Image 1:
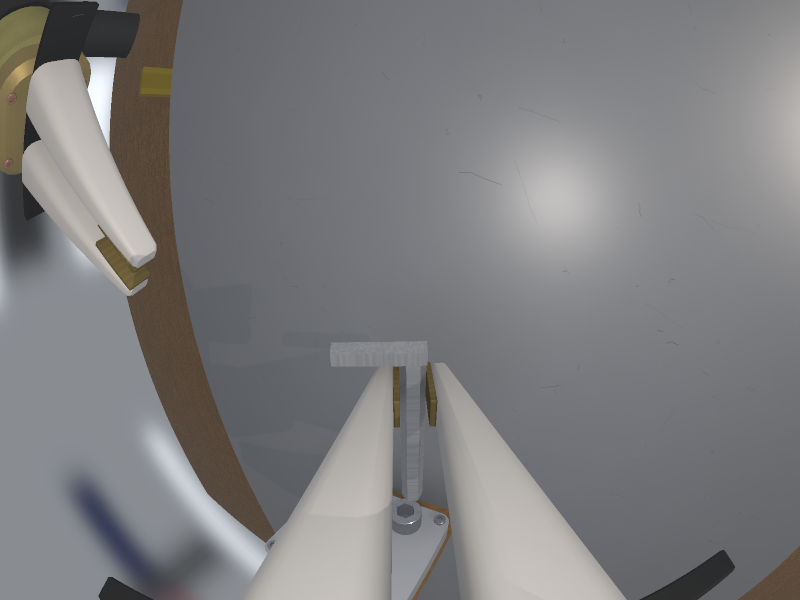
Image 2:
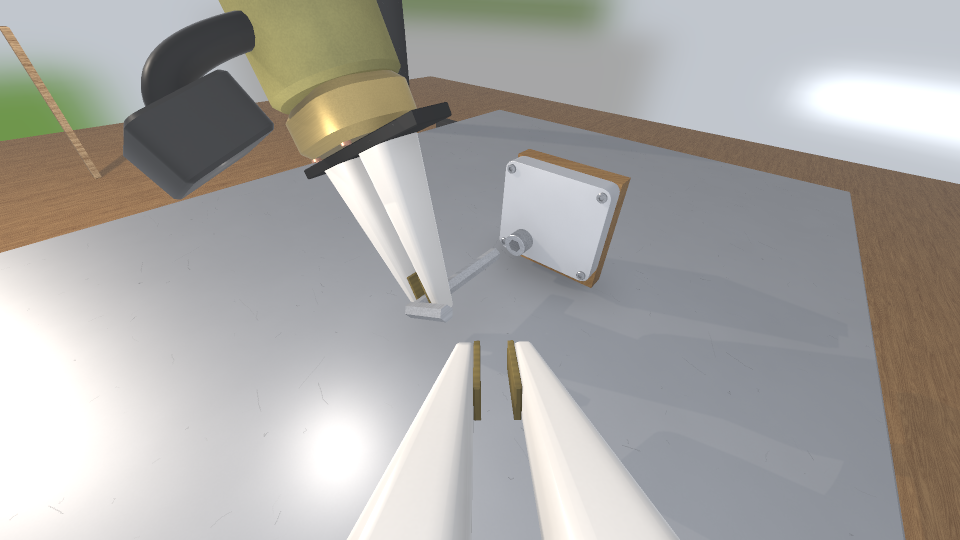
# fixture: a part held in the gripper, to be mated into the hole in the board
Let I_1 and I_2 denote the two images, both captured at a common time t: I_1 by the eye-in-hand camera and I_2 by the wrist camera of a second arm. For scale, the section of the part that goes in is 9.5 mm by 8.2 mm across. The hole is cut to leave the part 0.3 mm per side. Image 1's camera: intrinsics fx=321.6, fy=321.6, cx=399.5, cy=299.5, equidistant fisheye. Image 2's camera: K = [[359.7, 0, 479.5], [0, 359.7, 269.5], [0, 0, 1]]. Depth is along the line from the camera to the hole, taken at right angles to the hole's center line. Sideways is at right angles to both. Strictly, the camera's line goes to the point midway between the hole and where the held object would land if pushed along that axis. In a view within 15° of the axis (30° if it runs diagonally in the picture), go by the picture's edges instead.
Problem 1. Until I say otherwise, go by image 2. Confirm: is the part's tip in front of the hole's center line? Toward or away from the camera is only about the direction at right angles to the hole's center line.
No
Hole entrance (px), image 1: (405, 510)
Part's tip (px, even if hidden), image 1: (412, 494)
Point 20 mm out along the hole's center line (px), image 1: (405, 488)
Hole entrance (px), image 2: (514, 245)
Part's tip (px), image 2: (495, 253)
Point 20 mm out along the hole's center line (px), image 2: (498, 257)
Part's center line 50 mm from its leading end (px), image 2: (449, 286)
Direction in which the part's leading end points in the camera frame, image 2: [0.62, -0.45, 0.64]
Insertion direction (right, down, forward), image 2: [0.62, -0.45, 0.64]
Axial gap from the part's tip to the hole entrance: 18.4 mm
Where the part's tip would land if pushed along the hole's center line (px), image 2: (509, 242)
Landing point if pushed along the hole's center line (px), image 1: (411, 514)
